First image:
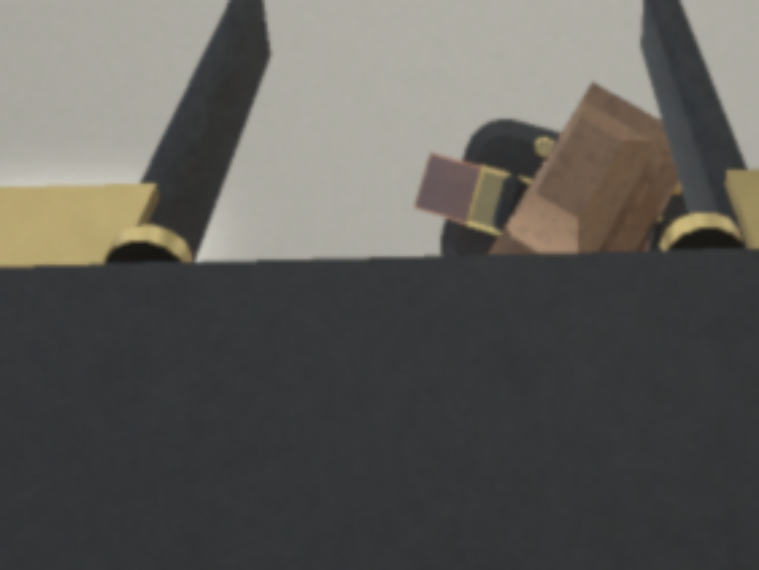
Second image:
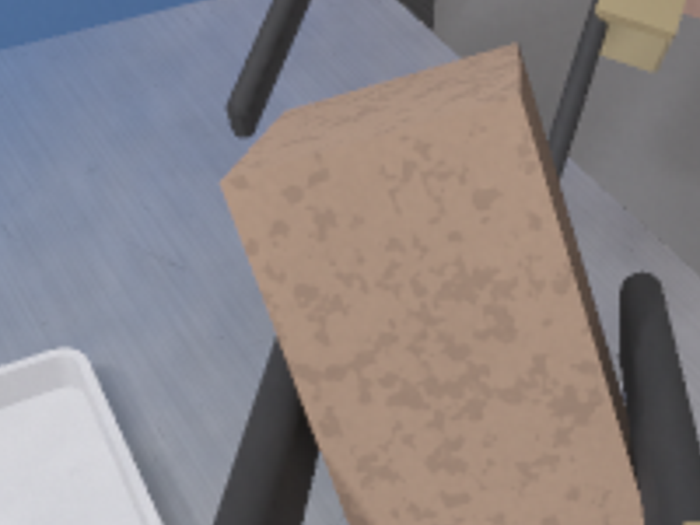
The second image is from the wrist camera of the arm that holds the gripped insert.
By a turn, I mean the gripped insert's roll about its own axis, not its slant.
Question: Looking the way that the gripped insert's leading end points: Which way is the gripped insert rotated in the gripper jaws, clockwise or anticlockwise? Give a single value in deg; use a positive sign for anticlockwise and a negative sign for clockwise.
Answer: 15
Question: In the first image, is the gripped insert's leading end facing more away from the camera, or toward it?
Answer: toward
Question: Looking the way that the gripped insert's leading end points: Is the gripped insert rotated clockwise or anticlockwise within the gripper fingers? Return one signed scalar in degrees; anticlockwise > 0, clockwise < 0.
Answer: 15
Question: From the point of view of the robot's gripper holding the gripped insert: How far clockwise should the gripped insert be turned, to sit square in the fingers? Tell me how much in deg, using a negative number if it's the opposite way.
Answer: 15
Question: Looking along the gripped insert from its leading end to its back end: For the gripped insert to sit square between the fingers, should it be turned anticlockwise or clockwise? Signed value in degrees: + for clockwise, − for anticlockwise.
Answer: -15
